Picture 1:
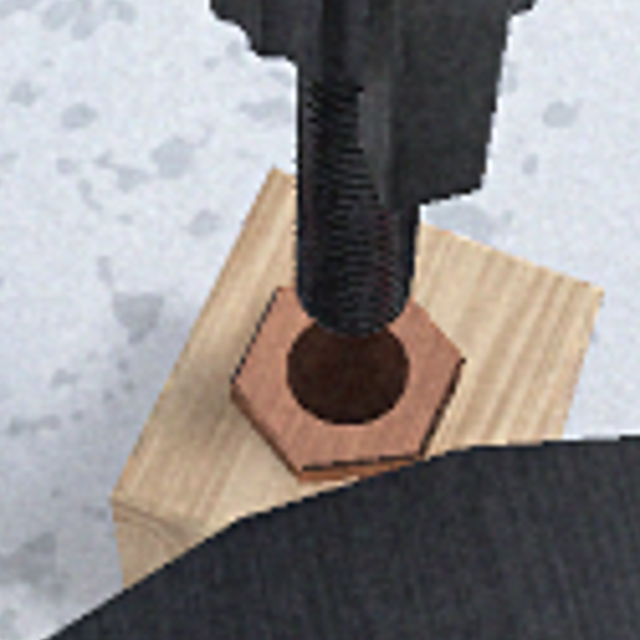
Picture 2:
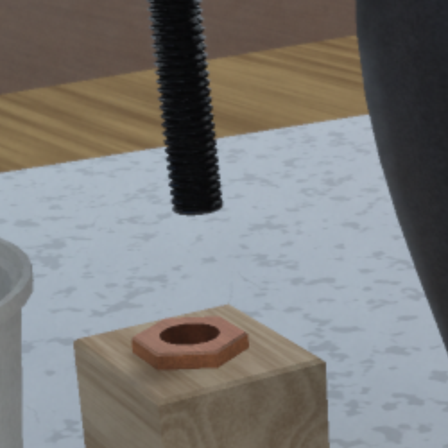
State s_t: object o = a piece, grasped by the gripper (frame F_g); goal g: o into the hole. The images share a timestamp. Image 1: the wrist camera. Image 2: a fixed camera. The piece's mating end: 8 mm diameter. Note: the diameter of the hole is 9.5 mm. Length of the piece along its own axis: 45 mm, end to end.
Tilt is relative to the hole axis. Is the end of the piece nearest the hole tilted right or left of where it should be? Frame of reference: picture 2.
right

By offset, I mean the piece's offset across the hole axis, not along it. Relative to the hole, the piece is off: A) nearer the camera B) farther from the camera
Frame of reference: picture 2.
A

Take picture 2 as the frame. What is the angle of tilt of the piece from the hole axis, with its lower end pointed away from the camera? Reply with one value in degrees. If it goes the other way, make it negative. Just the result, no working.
-1
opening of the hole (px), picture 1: x=347, y=369
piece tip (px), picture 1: x=353, y=287
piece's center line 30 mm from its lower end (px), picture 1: x=366, y=19
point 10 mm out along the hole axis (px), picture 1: x=351, y=310
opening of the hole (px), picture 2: x=189, y=333
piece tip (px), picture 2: x=197, y=208
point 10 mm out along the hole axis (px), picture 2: x=184, y=273
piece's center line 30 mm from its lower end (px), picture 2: x=174, y=5
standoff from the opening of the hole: 21.0 mm
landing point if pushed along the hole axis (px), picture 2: x=207, y=339
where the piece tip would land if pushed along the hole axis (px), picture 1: x=344, y=415

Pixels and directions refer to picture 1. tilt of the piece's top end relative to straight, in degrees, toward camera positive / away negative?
-2°

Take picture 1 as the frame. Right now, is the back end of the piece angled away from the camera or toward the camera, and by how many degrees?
Away from the camera, 2 degrees
